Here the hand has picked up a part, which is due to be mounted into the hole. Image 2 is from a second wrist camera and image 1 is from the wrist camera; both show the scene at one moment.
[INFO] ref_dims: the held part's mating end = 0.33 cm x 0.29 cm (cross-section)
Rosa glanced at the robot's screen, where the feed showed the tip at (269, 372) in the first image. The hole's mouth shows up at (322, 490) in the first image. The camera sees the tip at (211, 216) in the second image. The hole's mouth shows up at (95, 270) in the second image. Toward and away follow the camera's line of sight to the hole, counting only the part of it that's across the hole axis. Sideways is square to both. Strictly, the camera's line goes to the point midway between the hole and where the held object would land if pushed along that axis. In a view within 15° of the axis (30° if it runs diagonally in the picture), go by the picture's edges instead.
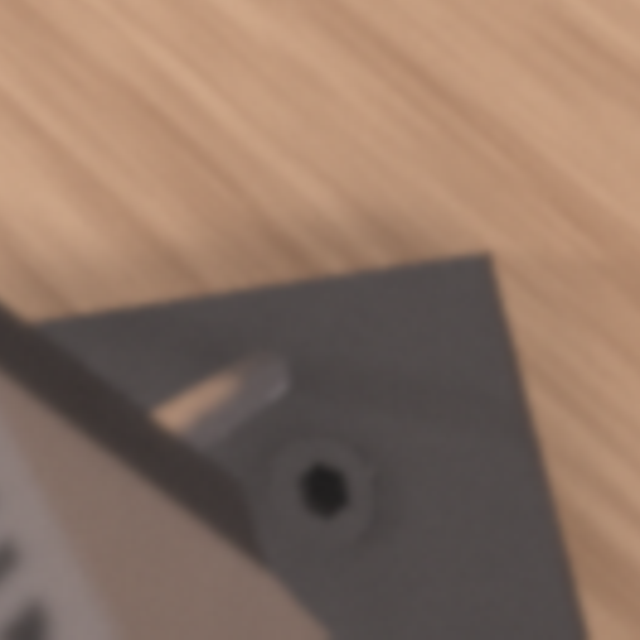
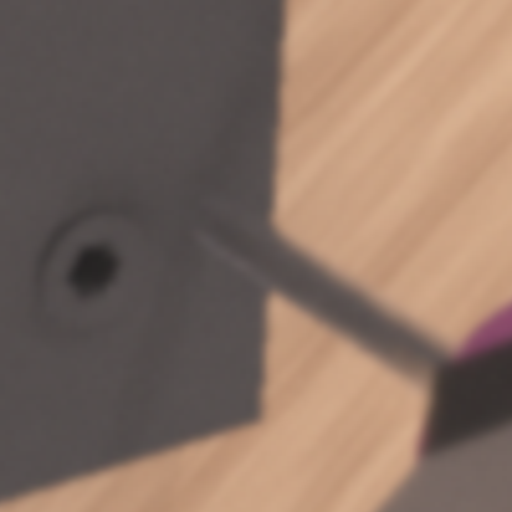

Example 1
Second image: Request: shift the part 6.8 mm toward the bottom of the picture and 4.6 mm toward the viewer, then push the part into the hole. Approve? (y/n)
No. Tilt the part's back end 9 deg away from the viewer, pivoting on its tip. Twist it 9 deg clockwise, as seen from its back end. Then make that move, and slide it straight in.

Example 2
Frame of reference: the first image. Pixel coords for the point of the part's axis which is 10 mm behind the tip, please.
(227, 399)

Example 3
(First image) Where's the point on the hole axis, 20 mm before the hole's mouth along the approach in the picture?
(265, 525)

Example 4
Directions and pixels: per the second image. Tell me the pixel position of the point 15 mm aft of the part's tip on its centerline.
(307, 280)

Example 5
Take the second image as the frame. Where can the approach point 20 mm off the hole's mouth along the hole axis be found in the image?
(249, 399)

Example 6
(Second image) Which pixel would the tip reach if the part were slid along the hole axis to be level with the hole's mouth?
(208, 214)

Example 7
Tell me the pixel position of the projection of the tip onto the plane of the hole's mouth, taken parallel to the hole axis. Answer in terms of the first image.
(270, 372)
